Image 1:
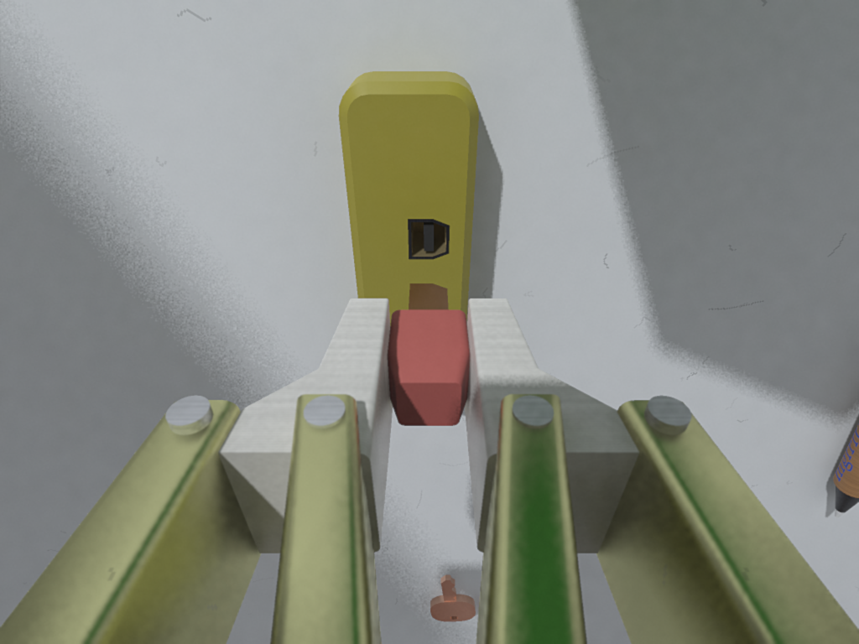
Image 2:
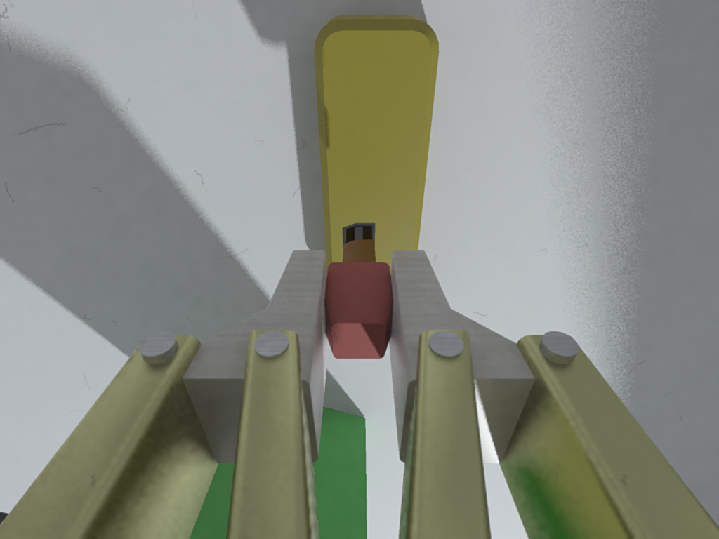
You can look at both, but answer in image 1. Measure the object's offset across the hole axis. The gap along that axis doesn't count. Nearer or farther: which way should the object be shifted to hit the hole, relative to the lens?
Nearer

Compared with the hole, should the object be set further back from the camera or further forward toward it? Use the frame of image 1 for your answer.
Further forward

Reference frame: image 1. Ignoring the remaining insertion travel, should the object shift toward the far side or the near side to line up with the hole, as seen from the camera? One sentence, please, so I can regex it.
It should shift toward the near side.
